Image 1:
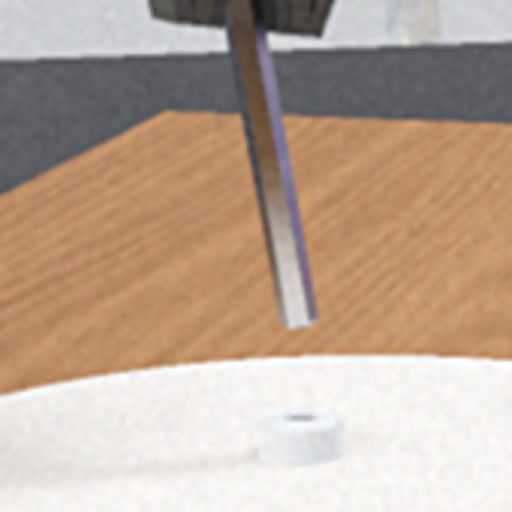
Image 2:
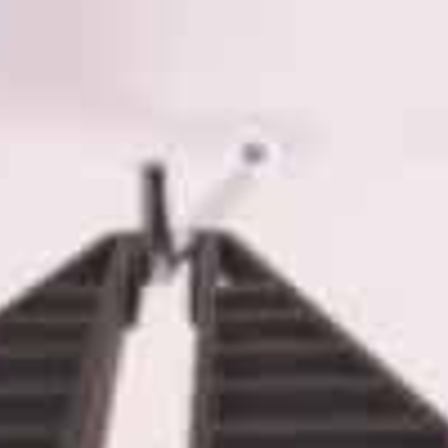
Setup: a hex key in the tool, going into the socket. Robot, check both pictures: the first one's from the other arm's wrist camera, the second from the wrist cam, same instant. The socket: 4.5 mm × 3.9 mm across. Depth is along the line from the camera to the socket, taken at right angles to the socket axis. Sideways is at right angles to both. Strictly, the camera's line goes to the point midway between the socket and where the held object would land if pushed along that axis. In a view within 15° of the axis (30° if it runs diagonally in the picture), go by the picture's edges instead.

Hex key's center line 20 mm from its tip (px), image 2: (202, 221)
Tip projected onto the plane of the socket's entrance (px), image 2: (253, 160)
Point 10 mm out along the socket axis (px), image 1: (295, 322)
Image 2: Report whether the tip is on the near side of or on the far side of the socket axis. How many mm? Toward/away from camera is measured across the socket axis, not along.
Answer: 1 mm to the far side
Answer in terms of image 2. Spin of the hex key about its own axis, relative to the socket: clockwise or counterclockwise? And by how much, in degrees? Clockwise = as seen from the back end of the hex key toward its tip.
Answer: Unclear from this view: probably between 13° clockwise and 28° counterclockwise. A closer look or another angle would help.
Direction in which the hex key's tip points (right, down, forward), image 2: [0.29, -0.34, 0.89]
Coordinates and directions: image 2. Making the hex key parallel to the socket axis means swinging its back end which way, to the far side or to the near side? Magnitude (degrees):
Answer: 4° to the near side
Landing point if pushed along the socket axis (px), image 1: (305, 418)
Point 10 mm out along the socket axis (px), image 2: (243, 171)
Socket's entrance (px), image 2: (253, 153)
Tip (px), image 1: (300, 322)
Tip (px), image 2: (244, 179)
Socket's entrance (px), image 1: (300, 415)
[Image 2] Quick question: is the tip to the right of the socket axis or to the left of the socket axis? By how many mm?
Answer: 1 mm right
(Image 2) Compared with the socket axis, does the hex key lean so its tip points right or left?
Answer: Right
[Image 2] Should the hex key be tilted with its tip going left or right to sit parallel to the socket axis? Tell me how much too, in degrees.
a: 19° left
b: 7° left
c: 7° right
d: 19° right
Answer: b
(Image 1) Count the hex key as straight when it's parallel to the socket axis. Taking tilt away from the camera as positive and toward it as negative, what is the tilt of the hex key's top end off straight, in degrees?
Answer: -4°
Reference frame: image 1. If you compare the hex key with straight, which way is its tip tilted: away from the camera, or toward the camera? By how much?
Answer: Away from the camera, 4 degrees
